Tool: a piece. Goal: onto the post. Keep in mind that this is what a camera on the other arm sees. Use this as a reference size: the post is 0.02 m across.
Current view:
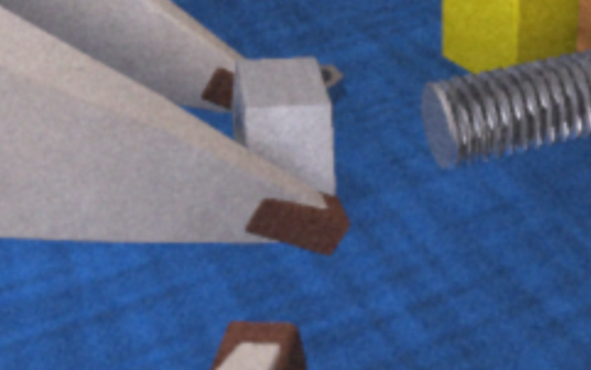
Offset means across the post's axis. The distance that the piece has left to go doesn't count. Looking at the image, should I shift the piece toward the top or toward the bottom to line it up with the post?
Shift it toward the bottom of the image.
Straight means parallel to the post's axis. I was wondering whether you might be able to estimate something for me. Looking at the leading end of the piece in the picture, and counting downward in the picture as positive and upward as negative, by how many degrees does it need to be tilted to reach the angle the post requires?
-9°
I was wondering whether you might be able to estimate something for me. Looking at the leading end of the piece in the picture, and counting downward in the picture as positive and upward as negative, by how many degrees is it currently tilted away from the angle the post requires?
+9°
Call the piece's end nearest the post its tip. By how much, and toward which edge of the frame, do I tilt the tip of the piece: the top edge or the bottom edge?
9° toward the top edge
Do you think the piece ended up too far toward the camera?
No
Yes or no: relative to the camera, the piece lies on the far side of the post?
Yes
